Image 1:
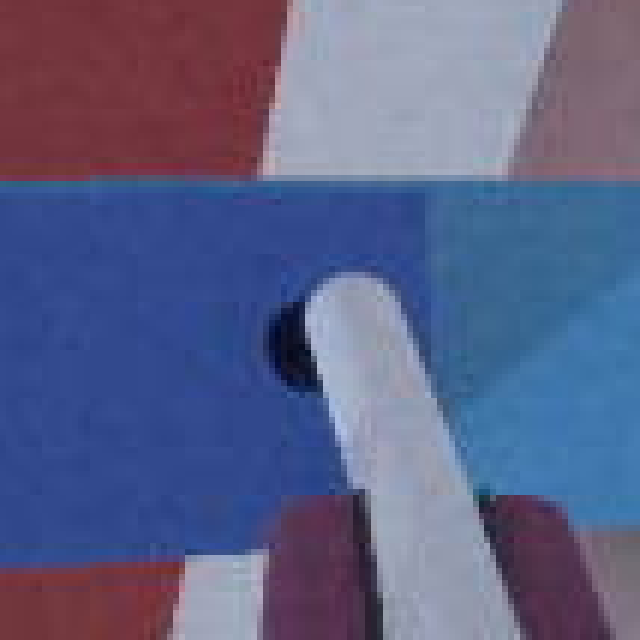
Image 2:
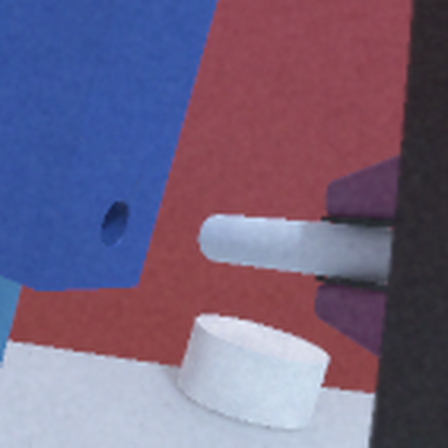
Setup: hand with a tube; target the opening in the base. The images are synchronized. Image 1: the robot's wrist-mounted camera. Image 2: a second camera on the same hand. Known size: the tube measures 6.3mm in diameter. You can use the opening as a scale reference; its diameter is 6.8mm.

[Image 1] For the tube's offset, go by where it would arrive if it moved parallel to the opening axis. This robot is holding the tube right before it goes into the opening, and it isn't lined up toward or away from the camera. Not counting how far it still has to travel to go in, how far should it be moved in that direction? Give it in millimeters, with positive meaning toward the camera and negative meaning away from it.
-3 mm
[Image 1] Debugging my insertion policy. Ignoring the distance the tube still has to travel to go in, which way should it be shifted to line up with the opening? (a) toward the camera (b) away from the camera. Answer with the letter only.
b
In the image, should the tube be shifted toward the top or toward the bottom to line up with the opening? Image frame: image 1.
Toward the bottom
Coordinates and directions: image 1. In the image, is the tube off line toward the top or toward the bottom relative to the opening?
Toward the top
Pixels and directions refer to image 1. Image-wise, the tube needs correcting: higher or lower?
Lower
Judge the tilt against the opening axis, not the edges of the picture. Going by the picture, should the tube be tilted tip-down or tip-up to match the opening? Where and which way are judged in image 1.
tip-down
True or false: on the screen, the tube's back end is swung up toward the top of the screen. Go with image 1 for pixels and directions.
False
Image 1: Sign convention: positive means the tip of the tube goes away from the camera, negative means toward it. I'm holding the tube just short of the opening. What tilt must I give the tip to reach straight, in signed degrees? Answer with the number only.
-12
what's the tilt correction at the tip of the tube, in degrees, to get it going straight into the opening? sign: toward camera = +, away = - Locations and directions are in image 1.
+12°
